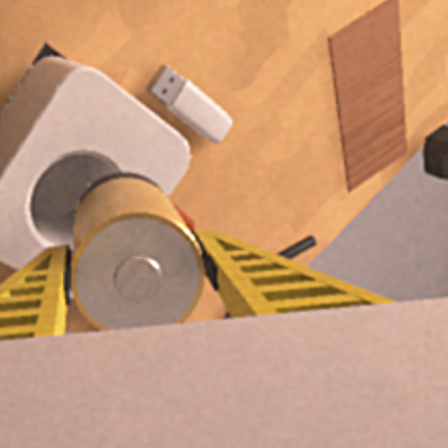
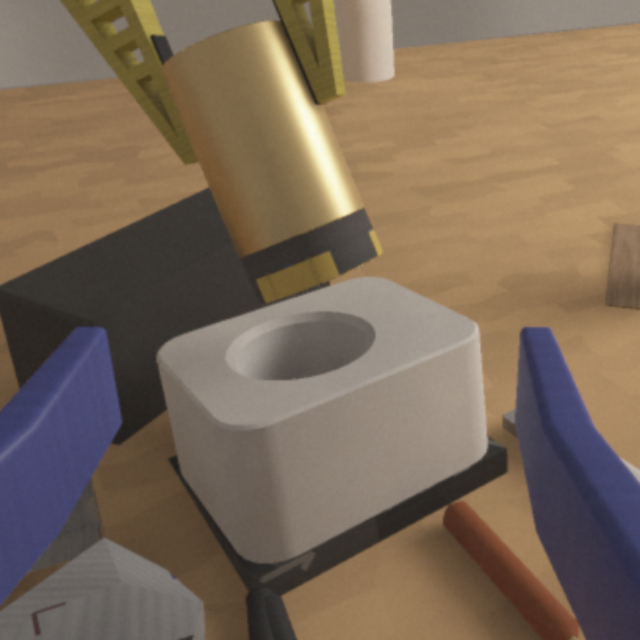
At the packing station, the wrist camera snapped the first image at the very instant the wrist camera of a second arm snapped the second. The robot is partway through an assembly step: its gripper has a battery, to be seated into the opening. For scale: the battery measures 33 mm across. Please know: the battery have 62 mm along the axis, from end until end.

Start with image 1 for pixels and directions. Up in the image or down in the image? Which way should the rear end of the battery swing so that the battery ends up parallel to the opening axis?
Down
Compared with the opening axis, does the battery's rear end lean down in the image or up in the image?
Up
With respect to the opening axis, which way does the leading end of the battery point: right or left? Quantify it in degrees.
20.4 deg right
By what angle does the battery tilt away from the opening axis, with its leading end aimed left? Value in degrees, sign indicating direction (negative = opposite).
-20.4
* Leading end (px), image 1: (123,221)
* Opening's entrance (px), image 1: (78,204)
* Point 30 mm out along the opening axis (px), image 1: (111,232)
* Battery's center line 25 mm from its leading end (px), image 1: (128,240)
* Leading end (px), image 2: (321,278)
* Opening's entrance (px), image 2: (301,343)
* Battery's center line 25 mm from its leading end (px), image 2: (282,185)
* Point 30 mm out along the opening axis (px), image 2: (284,234)
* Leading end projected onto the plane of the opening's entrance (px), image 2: (331,347)
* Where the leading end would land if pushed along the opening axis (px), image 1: (102,204)
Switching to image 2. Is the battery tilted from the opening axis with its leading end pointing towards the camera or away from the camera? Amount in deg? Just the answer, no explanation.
16.4 deg towards
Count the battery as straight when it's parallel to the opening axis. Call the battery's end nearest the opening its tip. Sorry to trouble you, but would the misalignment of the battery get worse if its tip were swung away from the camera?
No
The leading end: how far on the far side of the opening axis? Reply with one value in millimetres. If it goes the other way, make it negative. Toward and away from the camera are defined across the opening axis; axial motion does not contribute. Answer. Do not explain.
-5.3
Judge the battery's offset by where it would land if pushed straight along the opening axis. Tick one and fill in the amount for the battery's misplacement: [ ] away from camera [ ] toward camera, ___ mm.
Toward camera, 5.3 mm
